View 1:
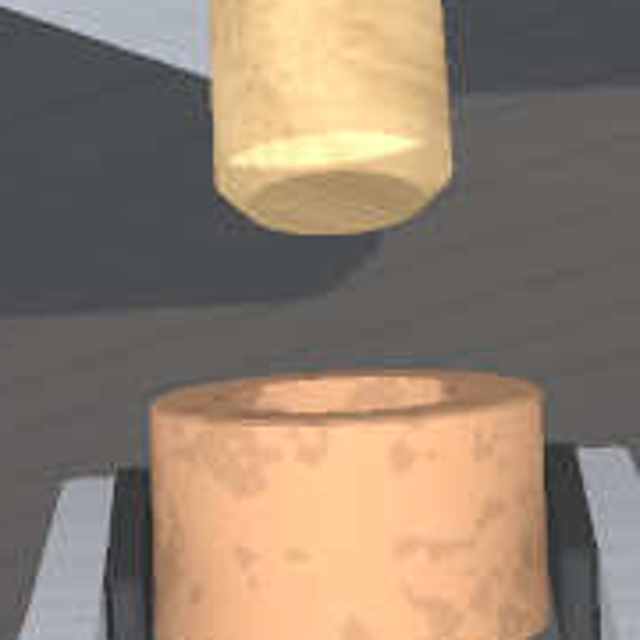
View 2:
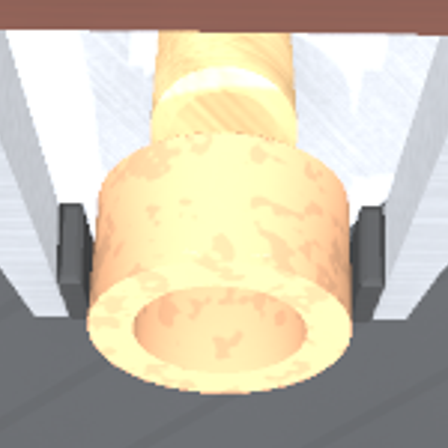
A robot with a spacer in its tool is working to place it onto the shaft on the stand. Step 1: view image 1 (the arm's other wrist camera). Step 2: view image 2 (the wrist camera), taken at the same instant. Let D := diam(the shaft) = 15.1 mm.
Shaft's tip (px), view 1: (335, 203)
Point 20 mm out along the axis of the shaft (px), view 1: (351, 519)
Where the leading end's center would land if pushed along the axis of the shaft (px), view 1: (336, 204)
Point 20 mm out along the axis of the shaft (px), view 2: (223, 250)
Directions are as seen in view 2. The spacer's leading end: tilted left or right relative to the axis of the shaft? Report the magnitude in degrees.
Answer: Right, 1°
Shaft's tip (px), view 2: (223, 141)
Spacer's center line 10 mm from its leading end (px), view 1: (350, 559)
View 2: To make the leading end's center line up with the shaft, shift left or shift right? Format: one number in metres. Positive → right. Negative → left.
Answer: 0.000
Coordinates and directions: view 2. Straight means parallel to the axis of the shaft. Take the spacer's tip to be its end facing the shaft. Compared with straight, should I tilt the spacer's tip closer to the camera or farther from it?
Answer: Farther from the camera.
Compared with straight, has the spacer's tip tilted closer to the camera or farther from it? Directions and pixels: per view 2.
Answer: Closer to the camera.
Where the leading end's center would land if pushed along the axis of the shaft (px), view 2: (224, 141)
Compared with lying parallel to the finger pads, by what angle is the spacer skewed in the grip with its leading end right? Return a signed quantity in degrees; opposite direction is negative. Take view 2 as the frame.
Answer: 1
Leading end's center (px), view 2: (223, 205)
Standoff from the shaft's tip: 0.012 m
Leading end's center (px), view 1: (345, 393)
